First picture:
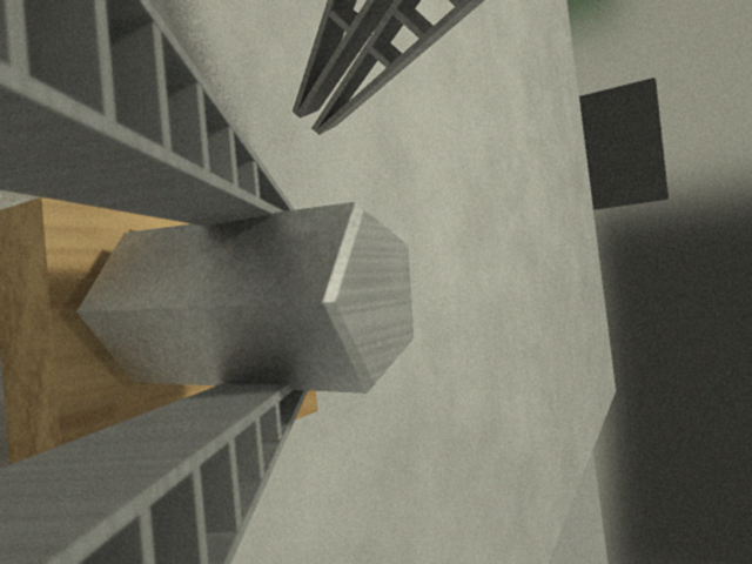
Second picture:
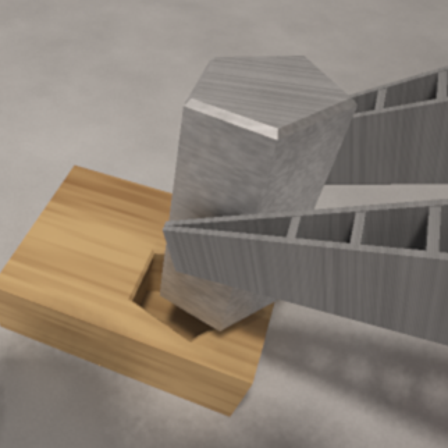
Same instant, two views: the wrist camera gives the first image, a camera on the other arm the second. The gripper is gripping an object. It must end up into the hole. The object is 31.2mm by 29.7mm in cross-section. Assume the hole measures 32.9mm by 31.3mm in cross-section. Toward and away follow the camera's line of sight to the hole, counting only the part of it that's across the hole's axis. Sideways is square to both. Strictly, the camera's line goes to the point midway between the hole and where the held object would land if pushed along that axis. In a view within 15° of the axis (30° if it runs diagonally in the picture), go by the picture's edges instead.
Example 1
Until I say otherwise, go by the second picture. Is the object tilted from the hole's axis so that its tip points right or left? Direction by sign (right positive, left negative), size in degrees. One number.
4.7
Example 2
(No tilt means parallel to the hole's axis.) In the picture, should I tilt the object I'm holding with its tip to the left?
Yes
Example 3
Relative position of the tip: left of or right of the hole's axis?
right
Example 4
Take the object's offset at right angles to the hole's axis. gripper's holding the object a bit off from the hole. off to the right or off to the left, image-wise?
to the right
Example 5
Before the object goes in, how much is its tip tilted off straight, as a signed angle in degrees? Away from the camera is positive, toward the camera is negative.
-2.0°
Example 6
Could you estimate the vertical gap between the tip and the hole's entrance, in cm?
0.46
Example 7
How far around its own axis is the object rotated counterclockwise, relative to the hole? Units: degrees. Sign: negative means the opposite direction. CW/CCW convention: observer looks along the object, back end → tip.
0.0
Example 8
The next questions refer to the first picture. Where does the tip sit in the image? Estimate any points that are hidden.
(144, 305)
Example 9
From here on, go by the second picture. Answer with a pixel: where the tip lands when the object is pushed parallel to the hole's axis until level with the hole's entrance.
(211, 296)
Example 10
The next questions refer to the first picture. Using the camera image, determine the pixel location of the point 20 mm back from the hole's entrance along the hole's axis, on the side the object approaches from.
(217, 299)
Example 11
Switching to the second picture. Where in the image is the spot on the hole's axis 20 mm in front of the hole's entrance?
(204, 242)
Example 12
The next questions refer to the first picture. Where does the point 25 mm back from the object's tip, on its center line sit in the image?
(232, 301)
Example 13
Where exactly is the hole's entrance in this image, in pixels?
(158, 304)
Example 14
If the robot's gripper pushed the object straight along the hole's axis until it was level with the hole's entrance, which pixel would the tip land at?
(132, 306)
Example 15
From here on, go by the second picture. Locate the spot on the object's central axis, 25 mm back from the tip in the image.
(232, 219)
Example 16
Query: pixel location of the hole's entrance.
(188, 289)
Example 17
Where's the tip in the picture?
(214, 287)
